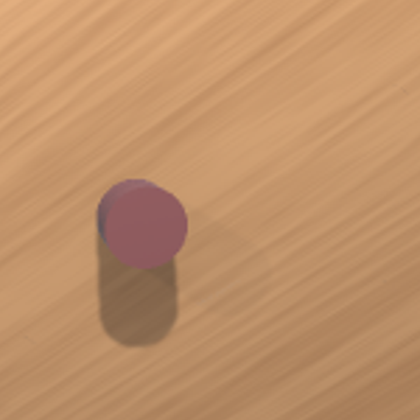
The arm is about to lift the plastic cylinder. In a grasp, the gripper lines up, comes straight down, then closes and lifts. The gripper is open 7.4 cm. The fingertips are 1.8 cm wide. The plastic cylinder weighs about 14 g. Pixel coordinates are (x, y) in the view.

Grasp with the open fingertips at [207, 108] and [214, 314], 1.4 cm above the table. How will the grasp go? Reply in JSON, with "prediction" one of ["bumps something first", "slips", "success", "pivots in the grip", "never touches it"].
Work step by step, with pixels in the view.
Way in: clear.
Between the pads: nothing. They close 0.2 cm to the side of it.
Answer: {"prediction": "never touches it"}
